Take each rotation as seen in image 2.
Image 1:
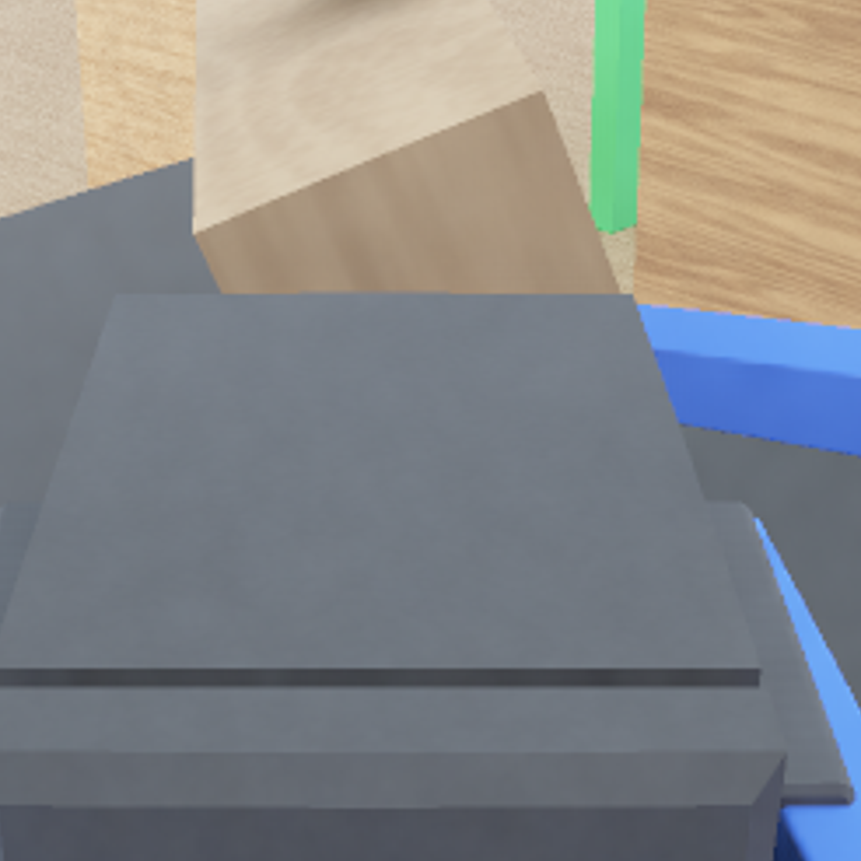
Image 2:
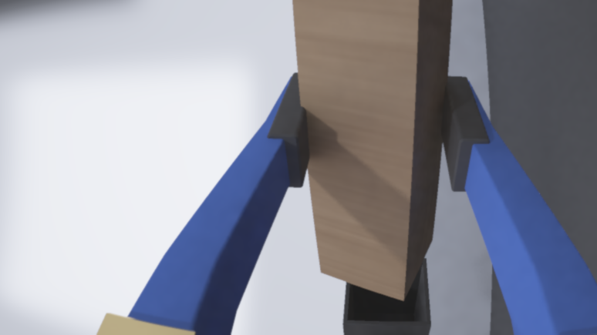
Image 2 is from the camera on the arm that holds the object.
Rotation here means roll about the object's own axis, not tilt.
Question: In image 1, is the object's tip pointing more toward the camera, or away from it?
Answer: Toward
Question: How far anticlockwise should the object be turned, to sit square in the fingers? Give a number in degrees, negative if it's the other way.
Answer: 22.3
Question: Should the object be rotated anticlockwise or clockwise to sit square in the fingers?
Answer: Anticlockwise
